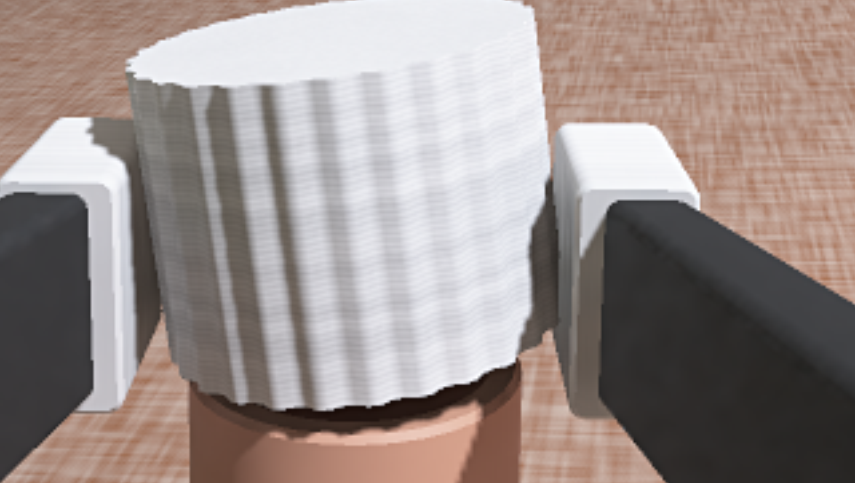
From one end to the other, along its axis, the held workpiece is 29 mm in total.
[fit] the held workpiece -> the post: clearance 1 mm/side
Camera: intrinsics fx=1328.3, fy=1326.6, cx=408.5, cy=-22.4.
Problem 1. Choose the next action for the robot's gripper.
Swing the held workpiece's back end 8° right, pivoting on its leading end. Move the held workpiece 1 mm left and 2 mm toward the camera. Then slide it straight on.

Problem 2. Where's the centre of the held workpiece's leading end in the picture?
(368, 315)

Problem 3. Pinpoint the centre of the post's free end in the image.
(356, 358)

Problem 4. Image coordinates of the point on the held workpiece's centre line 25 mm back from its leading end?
(336, 76)

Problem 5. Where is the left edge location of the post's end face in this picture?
(196, 358)

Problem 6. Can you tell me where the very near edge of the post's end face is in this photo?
(354, 434)

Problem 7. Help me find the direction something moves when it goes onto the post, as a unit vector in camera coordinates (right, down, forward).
[-0.01, 0.99, 0.14]

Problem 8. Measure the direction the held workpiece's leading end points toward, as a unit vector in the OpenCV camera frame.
[0.12, 0.98, 0.15]

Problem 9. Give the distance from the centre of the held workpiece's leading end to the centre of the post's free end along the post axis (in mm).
4 mm

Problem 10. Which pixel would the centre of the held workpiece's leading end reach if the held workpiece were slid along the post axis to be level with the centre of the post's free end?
(367, 351)

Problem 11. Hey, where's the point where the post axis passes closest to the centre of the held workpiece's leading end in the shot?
(356, 321)

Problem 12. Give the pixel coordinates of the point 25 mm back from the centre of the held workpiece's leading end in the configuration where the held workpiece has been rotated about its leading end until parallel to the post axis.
(369, 74)
